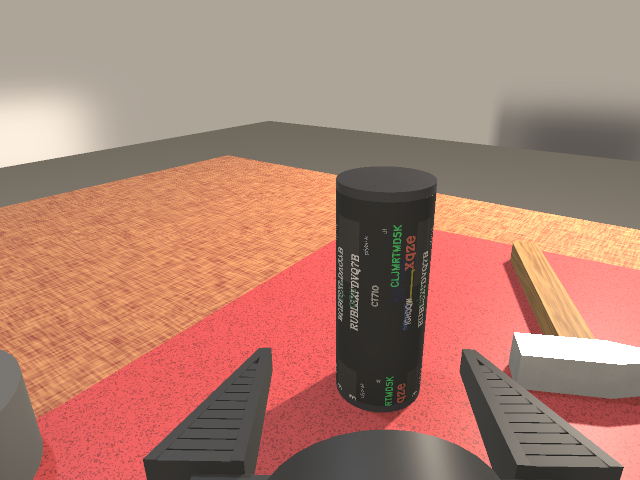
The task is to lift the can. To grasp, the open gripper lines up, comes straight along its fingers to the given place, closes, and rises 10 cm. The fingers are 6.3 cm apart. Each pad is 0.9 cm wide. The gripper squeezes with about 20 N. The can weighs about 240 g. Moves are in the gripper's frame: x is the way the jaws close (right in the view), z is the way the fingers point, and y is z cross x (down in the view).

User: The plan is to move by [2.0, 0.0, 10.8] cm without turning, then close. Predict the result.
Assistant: It's held firmly, and lifts cleanly.
